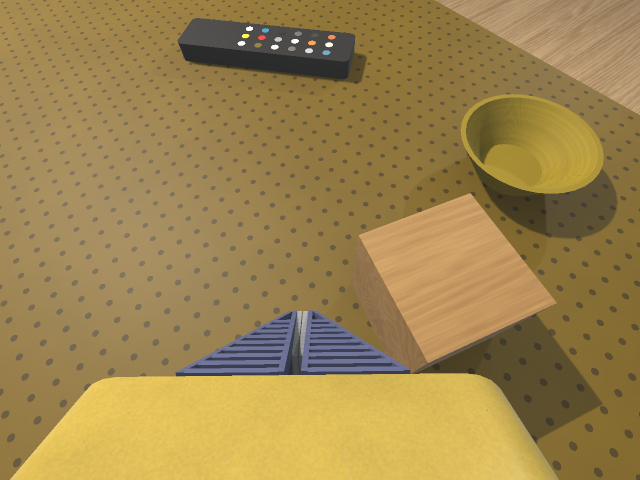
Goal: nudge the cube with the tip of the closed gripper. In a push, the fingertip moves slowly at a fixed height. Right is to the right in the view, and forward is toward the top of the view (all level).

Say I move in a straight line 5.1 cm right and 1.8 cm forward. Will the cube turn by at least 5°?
No

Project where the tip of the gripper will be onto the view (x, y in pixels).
(417, 285)

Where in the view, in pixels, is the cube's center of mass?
(432, 291)

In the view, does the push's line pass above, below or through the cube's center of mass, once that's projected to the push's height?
Through it

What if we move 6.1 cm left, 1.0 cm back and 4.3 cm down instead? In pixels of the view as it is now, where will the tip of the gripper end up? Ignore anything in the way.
(192, 366)

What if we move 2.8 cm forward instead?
(304, 265)

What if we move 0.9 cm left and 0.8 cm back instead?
(280, 345)
